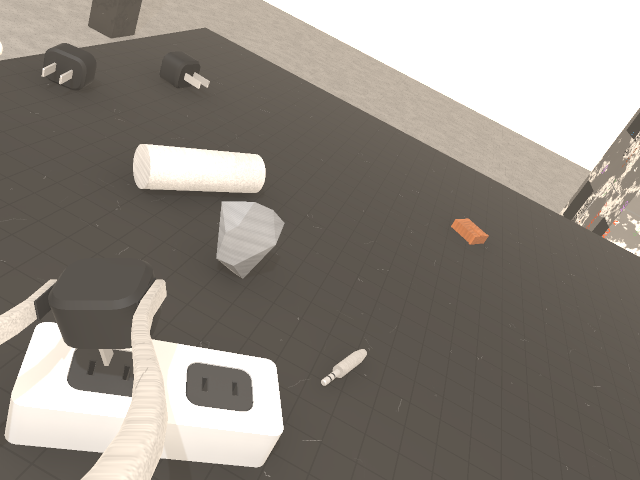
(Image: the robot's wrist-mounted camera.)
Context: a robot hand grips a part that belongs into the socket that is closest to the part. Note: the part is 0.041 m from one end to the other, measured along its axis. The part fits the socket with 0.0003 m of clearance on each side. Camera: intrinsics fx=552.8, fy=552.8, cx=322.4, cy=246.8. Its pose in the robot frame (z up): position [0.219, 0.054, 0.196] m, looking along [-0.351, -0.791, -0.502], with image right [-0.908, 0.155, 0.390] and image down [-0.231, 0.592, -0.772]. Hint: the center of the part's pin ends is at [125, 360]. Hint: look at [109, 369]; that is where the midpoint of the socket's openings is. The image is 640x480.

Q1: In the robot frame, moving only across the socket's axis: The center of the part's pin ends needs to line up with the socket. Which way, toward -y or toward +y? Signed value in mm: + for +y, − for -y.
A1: 1.2

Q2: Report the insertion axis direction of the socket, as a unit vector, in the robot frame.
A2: [0.00, 0.00, -1.00]

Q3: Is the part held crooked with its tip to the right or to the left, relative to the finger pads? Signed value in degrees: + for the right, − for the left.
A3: 0

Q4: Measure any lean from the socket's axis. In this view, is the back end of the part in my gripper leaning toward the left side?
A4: Yes

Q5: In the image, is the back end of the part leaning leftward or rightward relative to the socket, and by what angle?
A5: Leftward, 23°

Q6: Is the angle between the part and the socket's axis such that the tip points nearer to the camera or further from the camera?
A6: further

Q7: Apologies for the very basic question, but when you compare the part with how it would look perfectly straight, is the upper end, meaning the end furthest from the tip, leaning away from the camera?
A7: No

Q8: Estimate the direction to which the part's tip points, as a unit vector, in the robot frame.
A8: [-0.39, 0.01, -0.92]

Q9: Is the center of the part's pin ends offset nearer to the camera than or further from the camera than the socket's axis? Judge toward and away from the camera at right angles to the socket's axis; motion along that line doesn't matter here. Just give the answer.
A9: further

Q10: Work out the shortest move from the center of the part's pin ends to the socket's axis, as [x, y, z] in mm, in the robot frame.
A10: [4.8, 1.2, 0.0]

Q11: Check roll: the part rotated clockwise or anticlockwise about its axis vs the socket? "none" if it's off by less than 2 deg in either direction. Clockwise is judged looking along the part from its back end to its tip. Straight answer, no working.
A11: clockwise

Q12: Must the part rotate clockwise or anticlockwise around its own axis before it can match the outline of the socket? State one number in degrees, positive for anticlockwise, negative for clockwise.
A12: 9
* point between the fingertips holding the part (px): [109, 286]
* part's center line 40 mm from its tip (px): [101, 279]
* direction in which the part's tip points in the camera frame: [0.00, 0.81, 0.59]
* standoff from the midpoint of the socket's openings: 5.3 mm
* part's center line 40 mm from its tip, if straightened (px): [150, 282]
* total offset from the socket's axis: 5.0 mm
